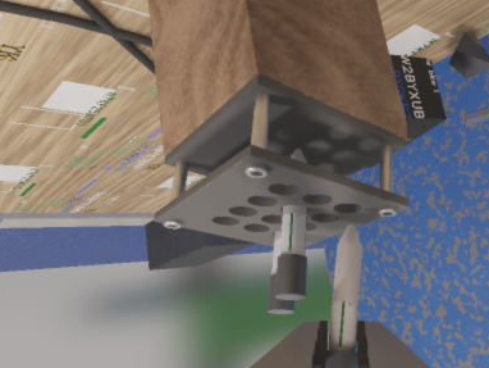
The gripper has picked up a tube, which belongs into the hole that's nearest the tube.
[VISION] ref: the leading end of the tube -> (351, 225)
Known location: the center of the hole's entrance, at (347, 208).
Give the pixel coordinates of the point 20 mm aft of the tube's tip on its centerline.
(346, 282)
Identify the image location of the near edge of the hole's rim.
(347, 203)
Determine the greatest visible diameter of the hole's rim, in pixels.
29
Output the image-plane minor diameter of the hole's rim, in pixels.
10
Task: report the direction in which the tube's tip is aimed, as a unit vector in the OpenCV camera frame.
[0.07, -0.89, 0.44]
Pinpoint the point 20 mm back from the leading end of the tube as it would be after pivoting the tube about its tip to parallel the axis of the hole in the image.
(351, 282)
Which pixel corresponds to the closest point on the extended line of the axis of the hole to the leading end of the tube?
(347, 225)
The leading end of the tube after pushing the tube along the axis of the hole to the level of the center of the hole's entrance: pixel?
(351, 207)
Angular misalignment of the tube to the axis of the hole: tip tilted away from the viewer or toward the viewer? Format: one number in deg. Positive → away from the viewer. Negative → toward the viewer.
1
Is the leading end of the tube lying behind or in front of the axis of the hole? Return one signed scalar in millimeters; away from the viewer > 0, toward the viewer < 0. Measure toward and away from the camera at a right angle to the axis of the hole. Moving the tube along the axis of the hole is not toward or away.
-0.5
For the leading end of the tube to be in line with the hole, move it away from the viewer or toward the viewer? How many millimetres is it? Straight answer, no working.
0.5 mm away
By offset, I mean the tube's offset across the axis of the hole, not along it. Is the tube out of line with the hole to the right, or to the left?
right
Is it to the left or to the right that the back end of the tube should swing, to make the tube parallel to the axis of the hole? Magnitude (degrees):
4° right
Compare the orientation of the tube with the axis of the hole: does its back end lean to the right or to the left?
Left
